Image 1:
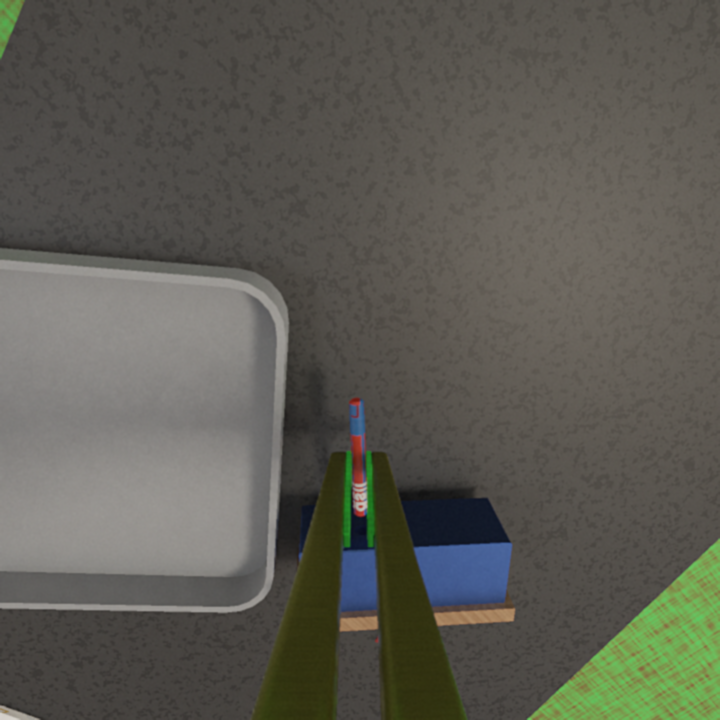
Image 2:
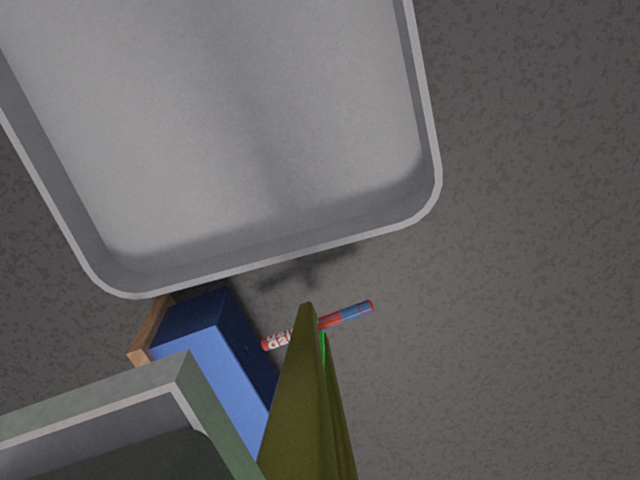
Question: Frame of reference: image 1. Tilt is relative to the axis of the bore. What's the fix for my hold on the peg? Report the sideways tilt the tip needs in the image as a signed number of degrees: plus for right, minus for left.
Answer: -2°
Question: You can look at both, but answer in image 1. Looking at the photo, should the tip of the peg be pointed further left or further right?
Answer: It should be pointed further left.
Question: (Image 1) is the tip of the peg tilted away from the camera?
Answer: yes
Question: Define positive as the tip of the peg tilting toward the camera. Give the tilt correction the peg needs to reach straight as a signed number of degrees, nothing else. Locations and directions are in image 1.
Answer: 2
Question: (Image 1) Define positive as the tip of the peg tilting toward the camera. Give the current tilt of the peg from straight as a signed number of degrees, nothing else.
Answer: -2
